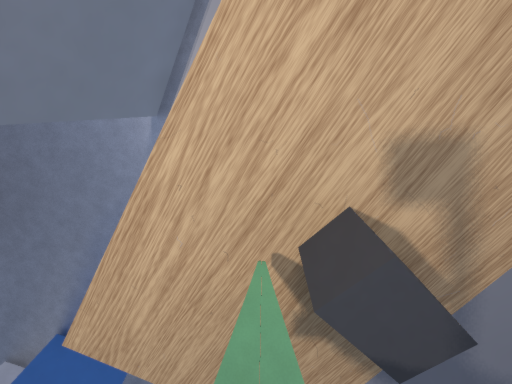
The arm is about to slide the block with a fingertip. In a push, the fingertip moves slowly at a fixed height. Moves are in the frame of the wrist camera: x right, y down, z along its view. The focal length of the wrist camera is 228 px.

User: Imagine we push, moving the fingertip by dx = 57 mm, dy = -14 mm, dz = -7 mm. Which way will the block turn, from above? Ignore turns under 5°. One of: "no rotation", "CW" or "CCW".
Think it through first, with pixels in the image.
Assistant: The push goes from (261, 265) to (346, 248).
In the image, it goes mostly right.
The center of mass is at (372, 287). Projected to the push's height, it's at (364, 274).
The push's line passes above the center of mass.
Pushing right, above the center of mass, turns it clockwise.
Answer: CW
